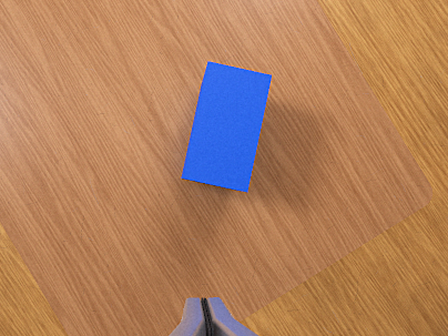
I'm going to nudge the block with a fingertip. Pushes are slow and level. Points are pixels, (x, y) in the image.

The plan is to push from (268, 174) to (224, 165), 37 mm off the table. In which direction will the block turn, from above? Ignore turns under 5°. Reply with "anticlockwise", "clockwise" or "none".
clockwise
